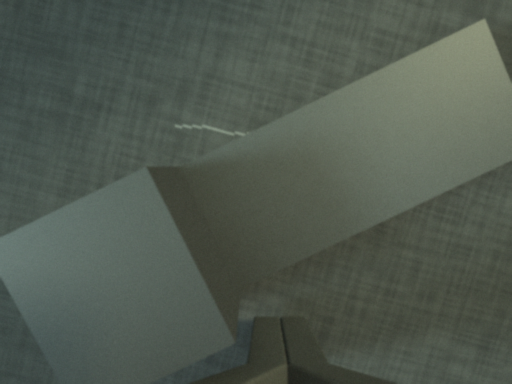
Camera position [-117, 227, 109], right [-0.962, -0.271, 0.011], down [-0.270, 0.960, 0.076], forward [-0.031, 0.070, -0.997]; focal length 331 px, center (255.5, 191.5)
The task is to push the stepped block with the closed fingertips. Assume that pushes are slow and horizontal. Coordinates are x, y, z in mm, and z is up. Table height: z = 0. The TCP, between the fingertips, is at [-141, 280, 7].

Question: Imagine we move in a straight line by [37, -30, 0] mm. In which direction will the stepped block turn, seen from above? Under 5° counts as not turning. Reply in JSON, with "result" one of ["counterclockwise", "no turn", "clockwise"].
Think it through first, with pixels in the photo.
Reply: The push goes from [279, 345] to [191, 225].
In the photo, it goes mostly up.
The center of mass is at [240, 215]. Projected to the push's height, it's at [241, 211].
The push's line passes left of the center of mass.
Pushing up, left of the center of mass, turns it clockwise.
Answer: {"result": "clockwise"}

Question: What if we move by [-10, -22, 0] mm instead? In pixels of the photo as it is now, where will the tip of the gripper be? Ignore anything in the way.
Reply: [329, 288]

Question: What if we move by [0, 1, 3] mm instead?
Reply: [279, 353]

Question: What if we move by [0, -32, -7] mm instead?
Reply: [304, 245]
